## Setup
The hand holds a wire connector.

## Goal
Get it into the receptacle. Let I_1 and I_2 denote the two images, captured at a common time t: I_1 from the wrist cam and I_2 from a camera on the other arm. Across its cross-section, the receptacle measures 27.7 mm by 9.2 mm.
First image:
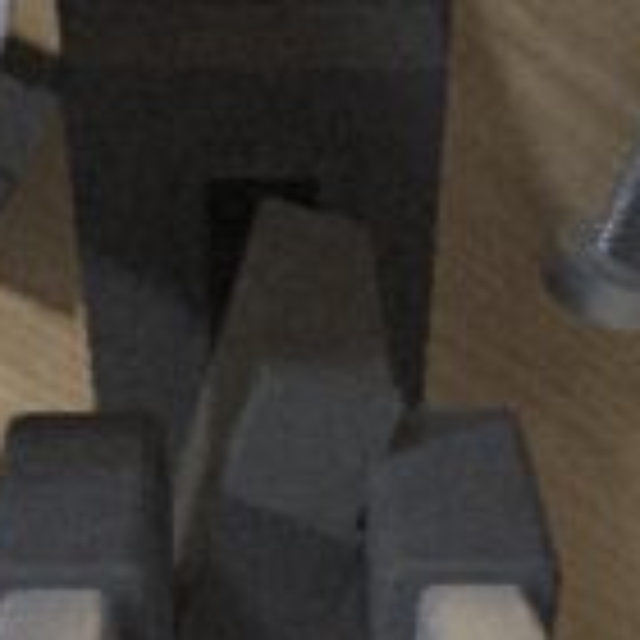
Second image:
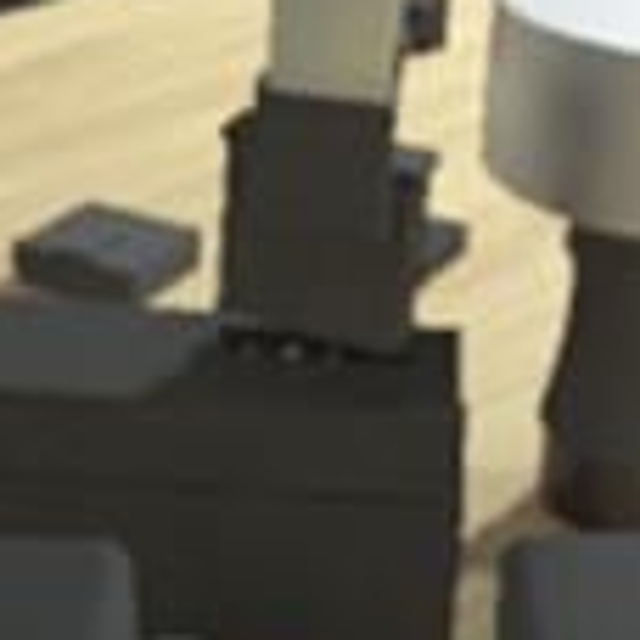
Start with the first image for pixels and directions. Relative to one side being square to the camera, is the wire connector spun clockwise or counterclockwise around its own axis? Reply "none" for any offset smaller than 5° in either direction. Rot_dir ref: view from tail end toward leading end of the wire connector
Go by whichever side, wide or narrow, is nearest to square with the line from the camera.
clockwise

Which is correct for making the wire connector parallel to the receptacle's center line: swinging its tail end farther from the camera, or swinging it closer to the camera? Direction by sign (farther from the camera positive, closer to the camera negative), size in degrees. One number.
3

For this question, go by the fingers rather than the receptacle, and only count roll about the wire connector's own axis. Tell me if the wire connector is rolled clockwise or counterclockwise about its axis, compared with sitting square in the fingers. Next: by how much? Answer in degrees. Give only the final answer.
17° clockwise

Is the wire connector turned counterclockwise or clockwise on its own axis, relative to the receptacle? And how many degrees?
17° clockwise

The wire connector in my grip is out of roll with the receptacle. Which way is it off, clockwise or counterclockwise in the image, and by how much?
Clockwise, by 17°.
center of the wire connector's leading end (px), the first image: (267, 357)
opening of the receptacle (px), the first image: (263, 331)
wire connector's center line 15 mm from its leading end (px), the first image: (268, 462)
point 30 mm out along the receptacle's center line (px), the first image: (263, 574)
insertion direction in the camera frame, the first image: [-0.03, -0.66, 0.75]
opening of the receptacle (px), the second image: (314, 344)
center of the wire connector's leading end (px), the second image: (313, 322)
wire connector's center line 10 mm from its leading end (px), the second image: (320, 256)
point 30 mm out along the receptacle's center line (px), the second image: (321, 138)
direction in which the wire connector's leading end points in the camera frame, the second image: [-0.11, 0.79, 0.60]
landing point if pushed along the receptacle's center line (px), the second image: (312, 345)
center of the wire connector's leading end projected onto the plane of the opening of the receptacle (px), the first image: (266, 333)
